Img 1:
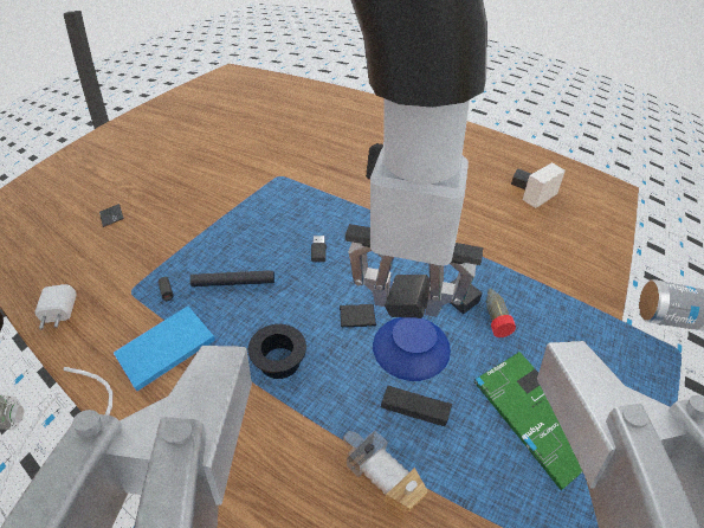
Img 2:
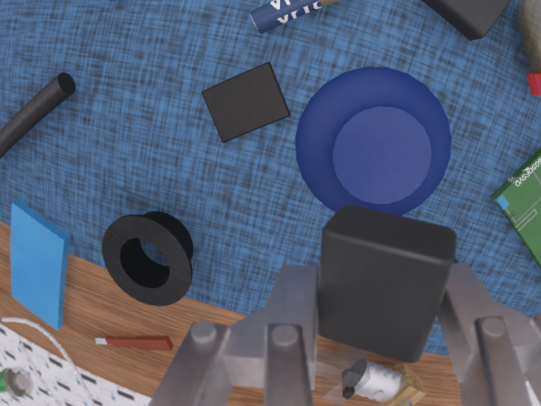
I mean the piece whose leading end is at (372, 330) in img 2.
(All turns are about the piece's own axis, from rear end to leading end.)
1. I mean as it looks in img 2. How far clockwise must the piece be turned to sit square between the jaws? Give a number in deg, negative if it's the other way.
-21
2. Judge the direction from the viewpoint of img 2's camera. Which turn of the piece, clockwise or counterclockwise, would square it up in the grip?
Counterclockwise
